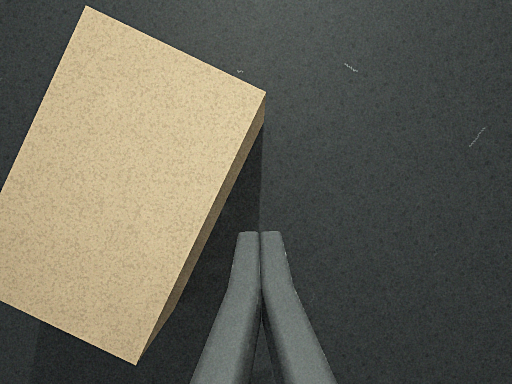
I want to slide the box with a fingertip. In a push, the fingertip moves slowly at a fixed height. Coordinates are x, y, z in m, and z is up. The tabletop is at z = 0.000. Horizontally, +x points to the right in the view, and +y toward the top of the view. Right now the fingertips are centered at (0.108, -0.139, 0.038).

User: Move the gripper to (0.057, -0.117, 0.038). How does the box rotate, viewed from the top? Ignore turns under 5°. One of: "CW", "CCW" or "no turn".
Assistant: no turn

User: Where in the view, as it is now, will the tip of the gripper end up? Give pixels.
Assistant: (144, 200)

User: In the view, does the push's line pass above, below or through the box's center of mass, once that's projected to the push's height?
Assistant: Through it

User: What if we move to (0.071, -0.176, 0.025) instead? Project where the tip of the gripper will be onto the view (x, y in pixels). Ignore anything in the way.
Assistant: (183, 319)

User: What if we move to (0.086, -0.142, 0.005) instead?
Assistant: (220, 241)

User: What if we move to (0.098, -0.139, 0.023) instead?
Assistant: (239, 243)

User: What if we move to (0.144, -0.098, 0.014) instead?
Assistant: (328, 160)

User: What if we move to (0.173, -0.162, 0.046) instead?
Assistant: (416, 308)

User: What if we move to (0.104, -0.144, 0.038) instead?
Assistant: (252, 261)
